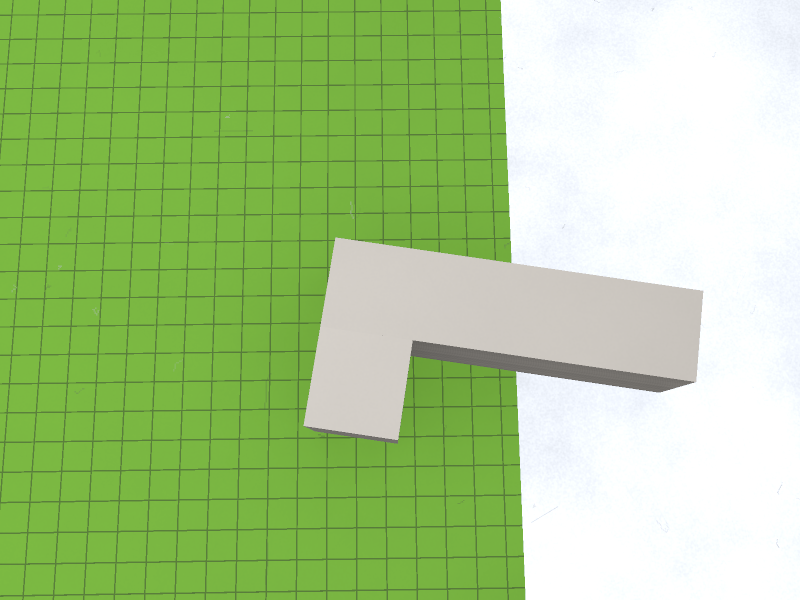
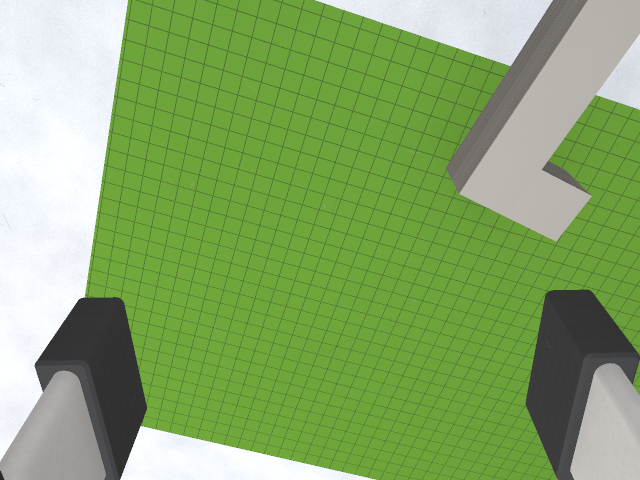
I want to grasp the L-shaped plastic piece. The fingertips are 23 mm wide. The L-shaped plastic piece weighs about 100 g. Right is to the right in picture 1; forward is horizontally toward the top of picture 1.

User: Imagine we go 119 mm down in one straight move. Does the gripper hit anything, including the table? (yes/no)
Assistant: no
